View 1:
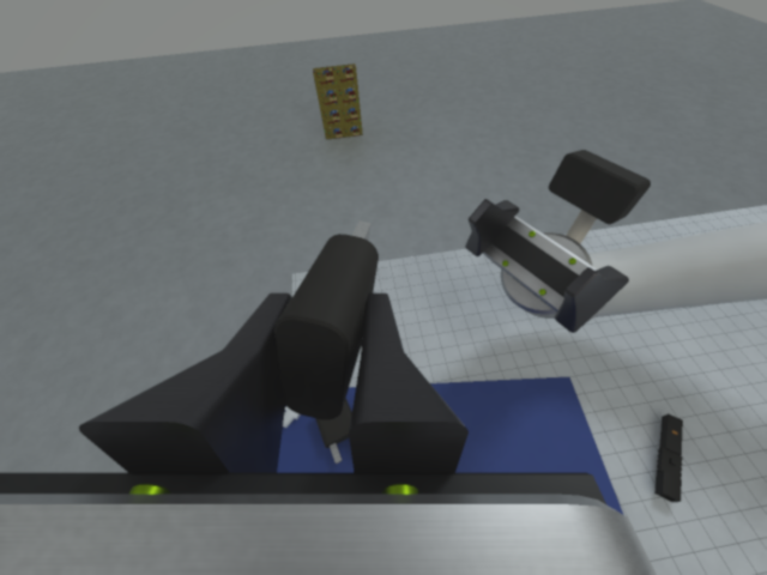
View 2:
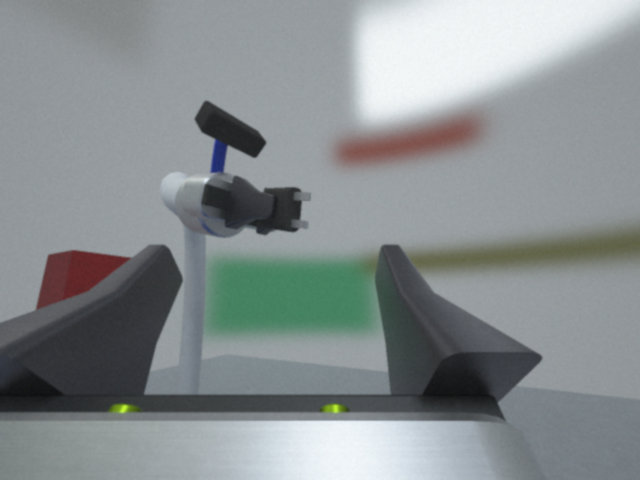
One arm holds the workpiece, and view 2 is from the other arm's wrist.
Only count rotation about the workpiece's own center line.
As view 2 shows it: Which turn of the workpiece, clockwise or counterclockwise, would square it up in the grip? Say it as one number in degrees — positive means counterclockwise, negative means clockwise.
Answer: -8.1

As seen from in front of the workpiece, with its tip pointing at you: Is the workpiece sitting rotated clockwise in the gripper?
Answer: No

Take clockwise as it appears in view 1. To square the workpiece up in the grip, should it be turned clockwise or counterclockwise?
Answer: Counterclockwise

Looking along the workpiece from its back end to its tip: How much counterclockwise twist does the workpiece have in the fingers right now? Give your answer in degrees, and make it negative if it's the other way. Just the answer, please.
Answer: -8.1
